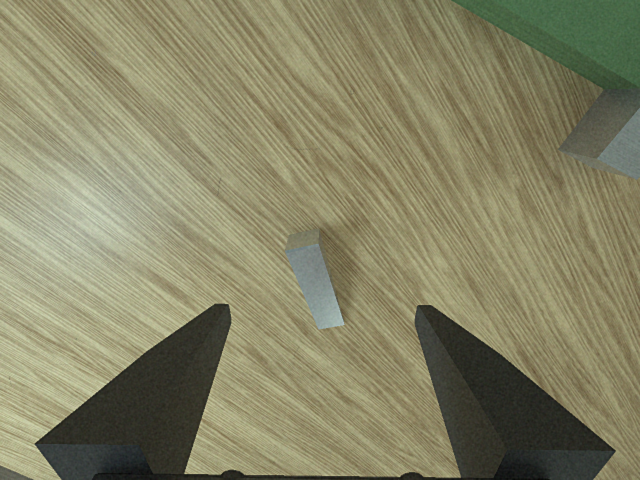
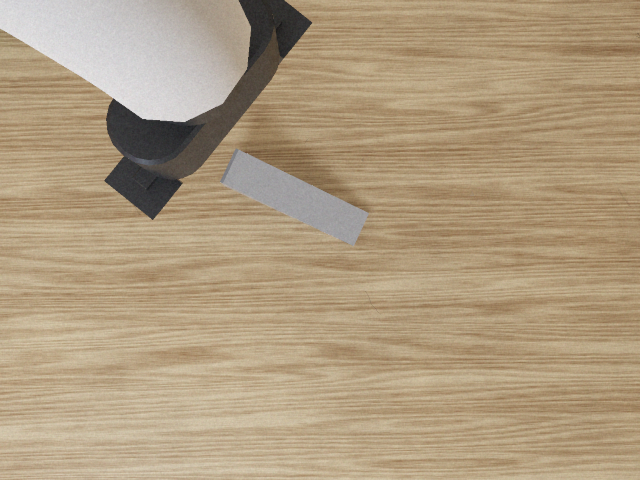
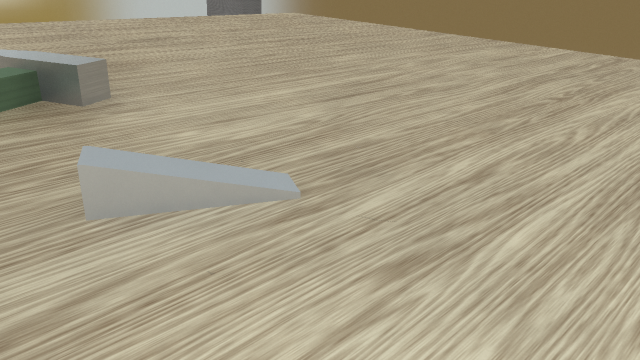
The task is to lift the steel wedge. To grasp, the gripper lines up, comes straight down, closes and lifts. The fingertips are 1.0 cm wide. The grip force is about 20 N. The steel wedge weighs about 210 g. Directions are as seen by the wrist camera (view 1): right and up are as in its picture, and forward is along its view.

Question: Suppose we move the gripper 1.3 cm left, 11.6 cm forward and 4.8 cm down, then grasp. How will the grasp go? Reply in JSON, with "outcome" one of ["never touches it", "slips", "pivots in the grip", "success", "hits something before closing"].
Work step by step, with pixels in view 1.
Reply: Open fingertips: (258, 336) and (351, 336)
Their height above the table: 1.2 cm
Way in: clear.
Between the pads: nothing. They close 0.7 cm short of it.
Answer: {"outcome": "never touches it"}
